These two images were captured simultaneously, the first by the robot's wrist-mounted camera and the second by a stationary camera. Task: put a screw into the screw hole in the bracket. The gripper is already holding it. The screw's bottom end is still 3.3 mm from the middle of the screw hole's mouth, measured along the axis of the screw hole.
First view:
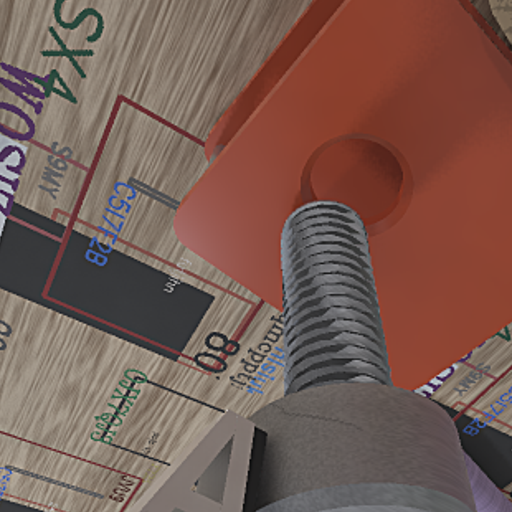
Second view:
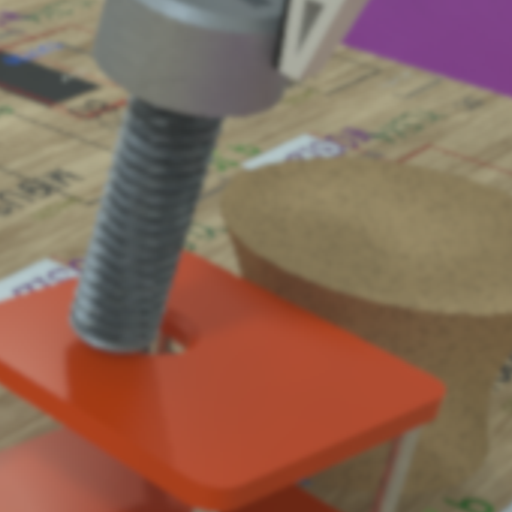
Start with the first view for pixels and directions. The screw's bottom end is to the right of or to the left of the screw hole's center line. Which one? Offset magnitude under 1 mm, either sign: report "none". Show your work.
Tip at (323, 234), screw hole at (357, 188)
Gap along the axis ≈ 3.3 mm
Pushed straight in, it lands at (324, 227)
Its miss has a component of 32.2 px to the left
Scale that way ≈ 4.37 px/mm
Offset = 32.2 / 4.37 = 7.4 mm
=> Left

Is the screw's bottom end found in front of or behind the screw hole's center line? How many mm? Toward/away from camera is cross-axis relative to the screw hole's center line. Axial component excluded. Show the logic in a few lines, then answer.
The first view: tip at (323, 234), screw hole at (357, 188)
The second view: tip at (111, 328), screw hole at (144, 327)
Let g be the gap along the axis, d the offset away from the first view's camera, and s the offset to the right in the first view
s ≈ -7.4 mm
In the first view it looks 9.9 mm out along the axis: 0.44 g + 0.89 d + 0.05 s = 9.9
In the second view it looks -1.5 mm out along the axis: 0.9 g - 0.44 d + 0.02 s = -1.5
Solving: g = 3.3 mm, d = 9.9 mm
=> Behind, 9.9 mm

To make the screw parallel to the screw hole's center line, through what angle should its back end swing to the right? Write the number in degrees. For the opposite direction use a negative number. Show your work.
Tip at (323, 234)
50 mm back along its center line: (340, 406)
If it were straight, that would be at (315, 386)
The difference has a component of 24.1 px to the right
At about 5.77 px/mm, that's 24.1 / 5.77 = 4.2 mm
Its back end leans asin(4.2 / 50) = 5° that way, so its tip points to the left
=> -5

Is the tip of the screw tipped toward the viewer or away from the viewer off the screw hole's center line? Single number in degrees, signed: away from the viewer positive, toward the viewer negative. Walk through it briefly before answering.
If it were straight, the screw would be seen about 30° from end-on
It's seen about 37° from end-on
Its back end leans 37 - 30 = 7° away from the viewer, so its tip points toward the viewer
=> -7
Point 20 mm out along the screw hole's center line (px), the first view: (358, 235)
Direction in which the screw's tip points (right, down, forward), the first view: [-0.10, -0.74, 0.66]
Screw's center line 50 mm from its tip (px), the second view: (173, 118)
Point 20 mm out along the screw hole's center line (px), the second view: (161, 244)
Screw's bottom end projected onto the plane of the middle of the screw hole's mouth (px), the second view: (109, 342)

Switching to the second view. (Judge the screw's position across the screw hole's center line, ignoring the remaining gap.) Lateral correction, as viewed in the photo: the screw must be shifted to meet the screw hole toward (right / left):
Right

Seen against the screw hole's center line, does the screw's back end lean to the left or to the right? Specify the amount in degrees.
Right, 5°
